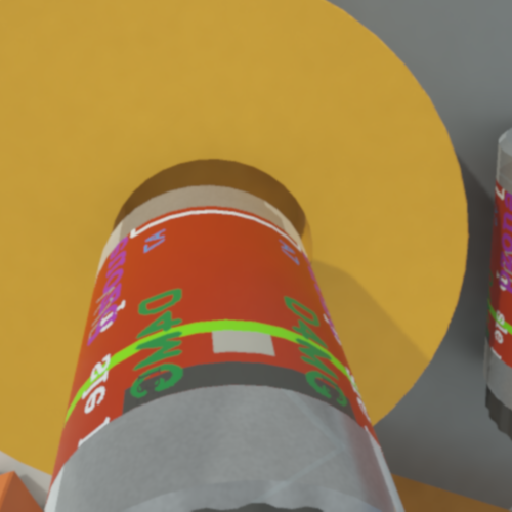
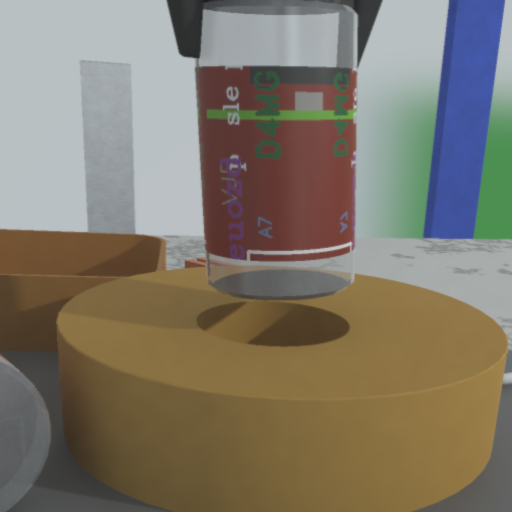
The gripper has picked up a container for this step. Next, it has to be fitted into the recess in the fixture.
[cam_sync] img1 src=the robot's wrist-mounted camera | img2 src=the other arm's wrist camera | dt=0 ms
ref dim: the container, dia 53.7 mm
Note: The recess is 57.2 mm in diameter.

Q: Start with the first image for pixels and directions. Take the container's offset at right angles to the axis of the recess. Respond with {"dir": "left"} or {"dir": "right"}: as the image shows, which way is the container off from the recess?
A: {"dir": "left"}
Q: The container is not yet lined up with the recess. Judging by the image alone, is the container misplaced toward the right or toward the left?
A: Toward the left
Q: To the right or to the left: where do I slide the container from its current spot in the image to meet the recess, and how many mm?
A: To the right, 2.0 mm
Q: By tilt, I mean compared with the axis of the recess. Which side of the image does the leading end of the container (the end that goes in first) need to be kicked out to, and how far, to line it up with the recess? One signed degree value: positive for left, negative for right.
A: -3°
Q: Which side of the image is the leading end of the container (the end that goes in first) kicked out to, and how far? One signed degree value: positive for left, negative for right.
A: 3°
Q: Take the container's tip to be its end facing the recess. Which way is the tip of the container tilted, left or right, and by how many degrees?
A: Left, 3 degrees
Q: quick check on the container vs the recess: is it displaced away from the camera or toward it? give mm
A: toward the camera, 0.8 mm
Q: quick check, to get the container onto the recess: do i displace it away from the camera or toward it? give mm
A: away from the camera, 0.8 mm
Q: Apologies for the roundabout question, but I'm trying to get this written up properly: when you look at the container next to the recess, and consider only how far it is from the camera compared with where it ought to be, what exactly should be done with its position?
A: Move it farther from the camera
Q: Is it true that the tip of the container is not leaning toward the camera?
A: No
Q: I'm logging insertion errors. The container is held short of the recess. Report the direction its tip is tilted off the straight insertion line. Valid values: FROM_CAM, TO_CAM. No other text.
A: TO_CAM
